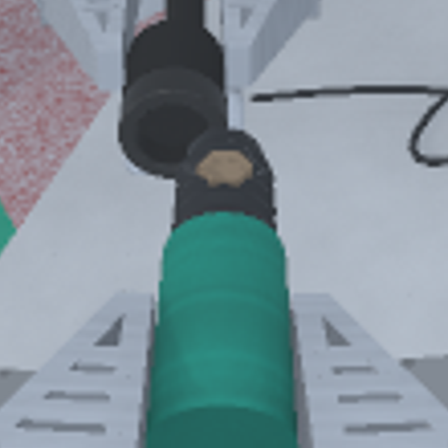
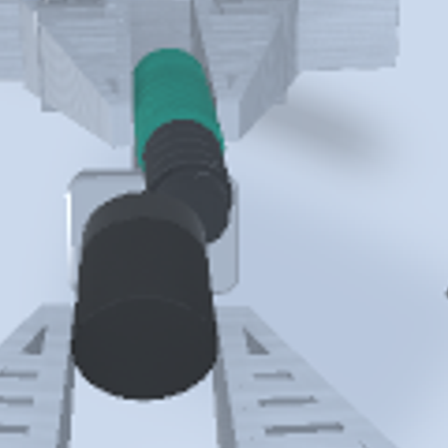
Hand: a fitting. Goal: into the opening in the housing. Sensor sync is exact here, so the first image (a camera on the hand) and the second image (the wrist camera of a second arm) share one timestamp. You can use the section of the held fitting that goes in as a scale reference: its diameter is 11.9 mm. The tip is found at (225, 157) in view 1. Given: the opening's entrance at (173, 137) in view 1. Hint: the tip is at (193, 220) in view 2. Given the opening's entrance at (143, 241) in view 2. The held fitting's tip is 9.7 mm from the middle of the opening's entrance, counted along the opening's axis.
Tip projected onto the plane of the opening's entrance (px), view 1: (223, 121)
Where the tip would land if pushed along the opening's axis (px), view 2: (197, 256)
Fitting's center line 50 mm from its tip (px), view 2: (169, 91)
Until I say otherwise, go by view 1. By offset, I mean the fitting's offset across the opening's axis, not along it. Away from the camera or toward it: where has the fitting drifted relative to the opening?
Toward it
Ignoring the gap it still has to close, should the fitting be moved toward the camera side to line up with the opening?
No
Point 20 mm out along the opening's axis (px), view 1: (171, 216)
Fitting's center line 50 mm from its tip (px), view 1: (221, 419)
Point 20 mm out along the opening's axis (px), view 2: (142, 171)
